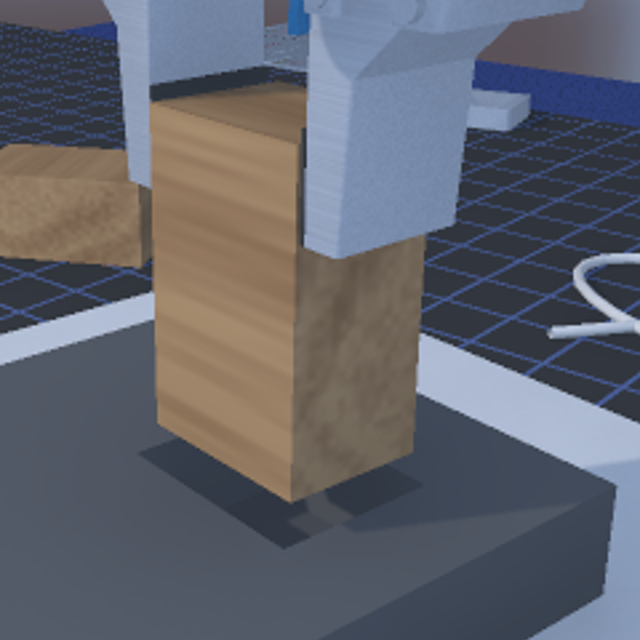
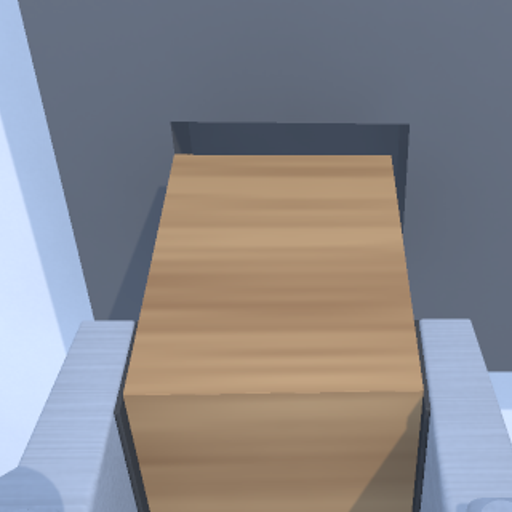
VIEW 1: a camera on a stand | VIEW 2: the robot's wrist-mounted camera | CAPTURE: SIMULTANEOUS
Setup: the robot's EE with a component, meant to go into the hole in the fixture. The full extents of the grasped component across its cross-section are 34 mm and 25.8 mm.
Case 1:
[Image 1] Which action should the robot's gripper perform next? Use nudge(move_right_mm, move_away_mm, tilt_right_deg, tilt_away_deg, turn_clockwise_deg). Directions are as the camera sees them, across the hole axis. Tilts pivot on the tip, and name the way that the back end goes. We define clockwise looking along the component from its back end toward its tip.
nudge(-0.7, 0.8, 0, -1, 0)

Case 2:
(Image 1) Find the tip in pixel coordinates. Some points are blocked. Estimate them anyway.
[281, 437]

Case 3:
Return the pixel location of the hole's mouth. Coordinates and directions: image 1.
[277, 468]

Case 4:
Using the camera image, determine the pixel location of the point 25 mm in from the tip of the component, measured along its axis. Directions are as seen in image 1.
[284, 294]

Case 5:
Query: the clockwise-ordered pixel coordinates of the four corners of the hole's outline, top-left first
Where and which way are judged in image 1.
[136, 453], [271, 403], [425, 485], [283, 549]

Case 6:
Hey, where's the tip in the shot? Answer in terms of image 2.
[286, 224]

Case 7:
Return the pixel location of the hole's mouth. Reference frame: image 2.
[294, 205]

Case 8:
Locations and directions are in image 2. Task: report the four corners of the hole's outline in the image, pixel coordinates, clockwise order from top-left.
[170, 121], [409, 124], [400, 276], [191, 277]

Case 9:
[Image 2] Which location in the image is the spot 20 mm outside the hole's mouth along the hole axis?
[291, 272]

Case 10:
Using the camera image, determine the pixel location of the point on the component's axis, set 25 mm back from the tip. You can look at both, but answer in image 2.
[284, 319]

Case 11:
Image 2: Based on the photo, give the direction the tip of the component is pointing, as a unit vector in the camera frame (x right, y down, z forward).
[-0.06, -0.70, 0.71]

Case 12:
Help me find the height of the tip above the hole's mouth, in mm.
6

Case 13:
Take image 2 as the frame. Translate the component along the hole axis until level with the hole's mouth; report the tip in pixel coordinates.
[287, 205]

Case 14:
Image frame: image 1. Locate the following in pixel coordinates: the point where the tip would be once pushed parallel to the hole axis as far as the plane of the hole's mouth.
[281, 471]

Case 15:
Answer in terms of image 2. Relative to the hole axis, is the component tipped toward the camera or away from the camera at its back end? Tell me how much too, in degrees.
1° away
